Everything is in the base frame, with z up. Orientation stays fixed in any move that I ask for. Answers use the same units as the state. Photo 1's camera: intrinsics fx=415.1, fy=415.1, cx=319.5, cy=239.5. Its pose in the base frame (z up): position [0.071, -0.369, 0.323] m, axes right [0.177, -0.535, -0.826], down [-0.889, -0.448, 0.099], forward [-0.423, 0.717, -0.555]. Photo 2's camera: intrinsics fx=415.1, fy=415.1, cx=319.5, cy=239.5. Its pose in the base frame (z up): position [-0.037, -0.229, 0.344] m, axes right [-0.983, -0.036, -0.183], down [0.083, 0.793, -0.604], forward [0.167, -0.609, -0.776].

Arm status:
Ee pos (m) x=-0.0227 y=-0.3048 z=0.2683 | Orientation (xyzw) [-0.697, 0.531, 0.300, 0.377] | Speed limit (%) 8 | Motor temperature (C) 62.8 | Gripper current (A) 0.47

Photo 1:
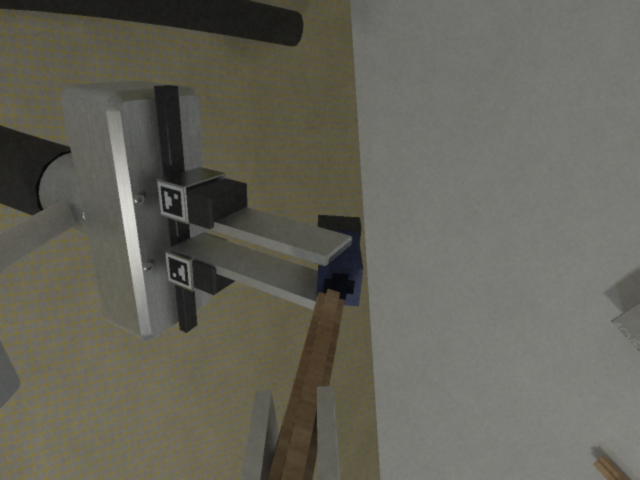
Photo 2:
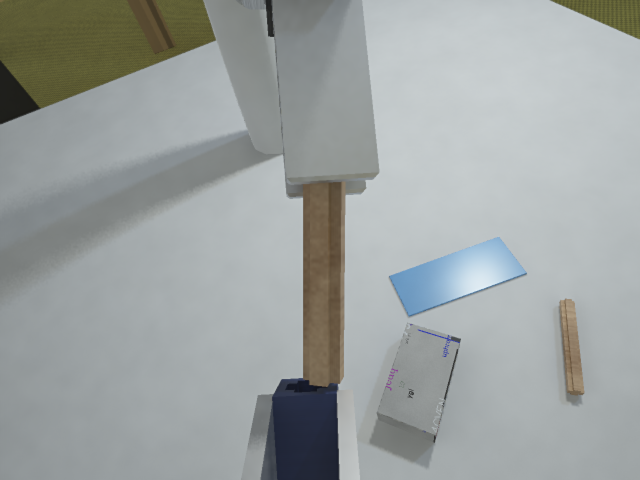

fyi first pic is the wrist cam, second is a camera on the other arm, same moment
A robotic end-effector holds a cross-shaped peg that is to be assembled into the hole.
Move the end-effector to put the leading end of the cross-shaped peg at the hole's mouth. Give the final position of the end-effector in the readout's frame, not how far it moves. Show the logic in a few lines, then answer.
Now at x=-0.0227 y=-0.3048 z=0.2683
Move by x=0.0053 y=0.0007 z=-0.0036
x: -0.0227 + 0.0053 = -0.0174
y: -0.3048 + 0.0007 = -0.3041
z: 0.2683 - 0.0036 = 0.2647
So: x=-0.0174 y=-0.3041 z=0.2647
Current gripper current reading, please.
0.47 A
